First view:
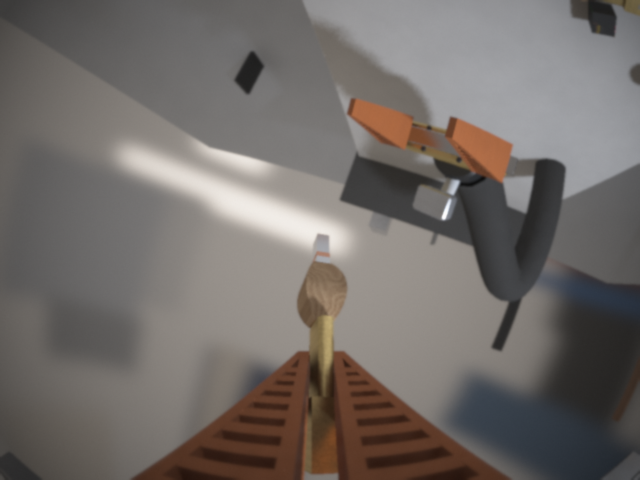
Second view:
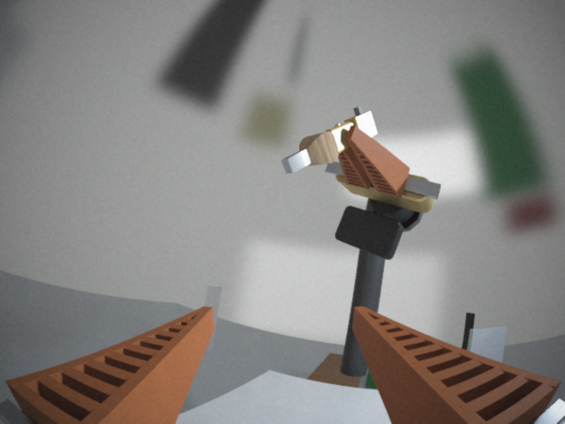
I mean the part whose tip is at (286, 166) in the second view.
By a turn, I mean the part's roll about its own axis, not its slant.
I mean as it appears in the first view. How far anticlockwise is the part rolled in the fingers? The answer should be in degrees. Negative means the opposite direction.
-15
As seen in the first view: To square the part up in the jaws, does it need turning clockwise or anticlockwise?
anticlockwise
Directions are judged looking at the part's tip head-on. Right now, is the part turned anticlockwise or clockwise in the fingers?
anticlockwise
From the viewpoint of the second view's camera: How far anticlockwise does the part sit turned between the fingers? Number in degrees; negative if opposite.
15
